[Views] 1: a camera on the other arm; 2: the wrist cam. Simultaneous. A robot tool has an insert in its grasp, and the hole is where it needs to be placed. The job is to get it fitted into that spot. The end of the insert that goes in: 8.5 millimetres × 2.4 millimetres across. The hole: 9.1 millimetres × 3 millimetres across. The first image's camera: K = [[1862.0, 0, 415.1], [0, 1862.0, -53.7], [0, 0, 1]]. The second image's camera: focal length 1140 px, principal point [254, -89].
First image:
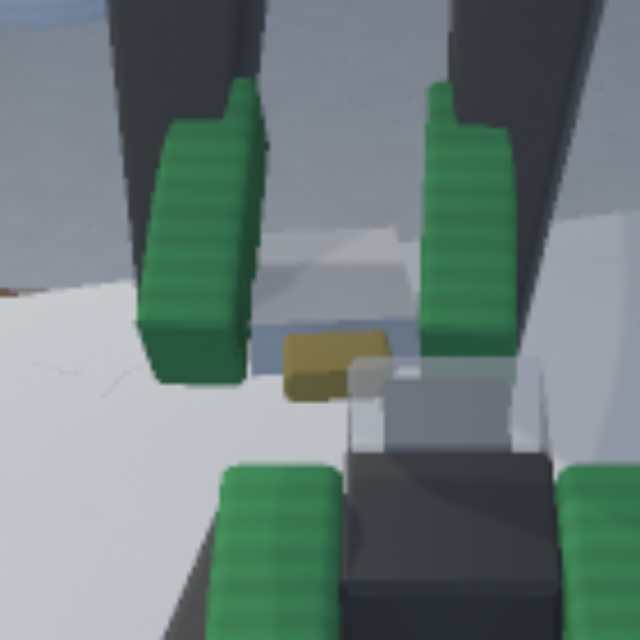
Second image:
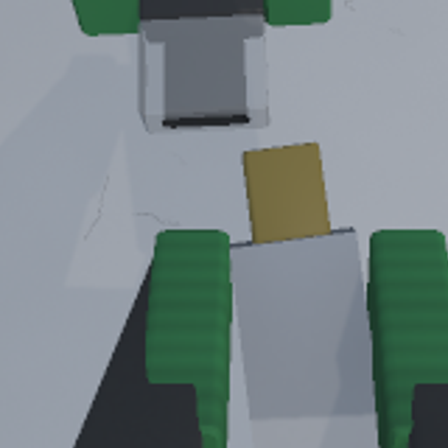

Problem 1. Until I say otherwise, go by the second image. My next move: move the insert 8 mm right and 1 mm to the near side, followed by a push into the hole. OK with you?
No. That move goes the wrong way. Tilt the insert's back end 5° left and 18° to the near side, pivoting on its tip. Shift the insert 8 mm left and 1 mm to the near side. Then slide it straight in.
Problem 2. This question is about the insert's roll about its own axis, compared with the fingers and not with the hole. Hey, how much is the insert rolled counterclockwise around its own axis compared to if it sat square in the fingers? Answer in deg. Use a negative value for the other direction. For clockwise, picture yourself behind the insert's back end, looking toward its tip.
-2
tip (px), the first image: [340, 385]
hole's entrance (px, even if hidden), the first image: [446, 397]
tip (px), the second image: [279, 147]
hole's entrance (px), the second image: [206, 121]
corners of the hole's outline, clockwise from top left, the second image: [163, 119], [247, 115], [248, 123], [165, 127]
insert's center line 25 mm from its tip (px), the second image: [311, 387]
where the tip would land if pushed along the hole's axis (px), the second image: [278, 121]
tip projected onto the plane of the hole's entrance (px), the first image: [338, 409]
